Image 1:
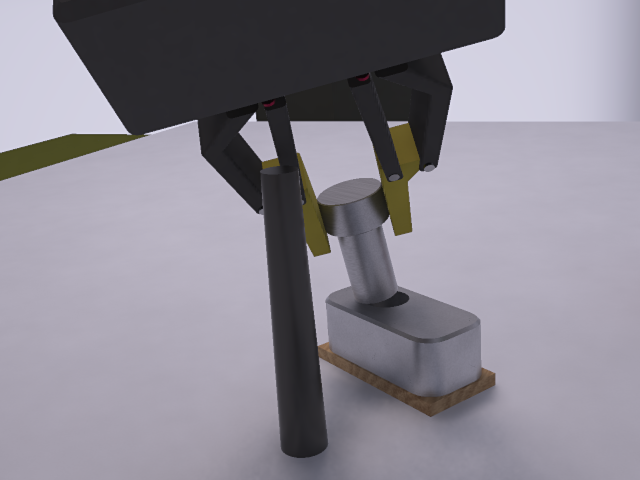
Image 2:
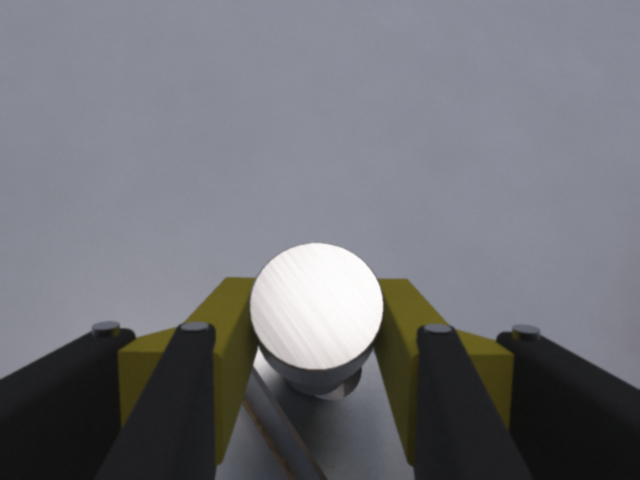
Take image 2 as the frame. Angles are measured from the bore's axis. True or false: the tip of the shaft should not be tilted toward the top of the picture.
True
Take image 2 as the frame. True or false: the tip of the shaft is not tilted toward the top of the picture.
False
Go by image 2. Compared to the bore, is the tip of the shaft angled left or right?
Right.
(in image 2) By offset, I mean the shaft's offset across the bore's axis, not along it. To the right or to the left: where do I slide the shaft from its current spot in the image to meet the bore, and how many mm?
To the right, 5.1 mm
